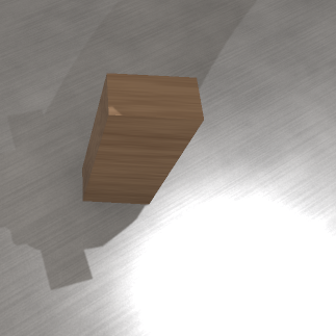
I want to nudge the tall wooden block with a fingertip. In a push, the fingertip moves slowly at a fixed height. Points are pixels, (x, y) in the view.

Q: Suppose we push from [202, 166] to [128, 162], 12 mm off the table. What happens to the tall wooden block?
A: It slides, and turns counterclockwise by about 20° (seen from above).
